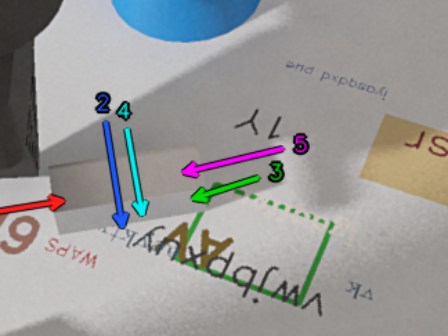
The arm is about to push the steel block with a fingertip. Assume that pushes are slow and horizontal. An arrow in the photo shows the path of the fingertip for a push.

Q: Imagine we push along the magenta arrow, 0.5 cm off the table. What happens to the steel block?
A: It slides along with almost no turn.
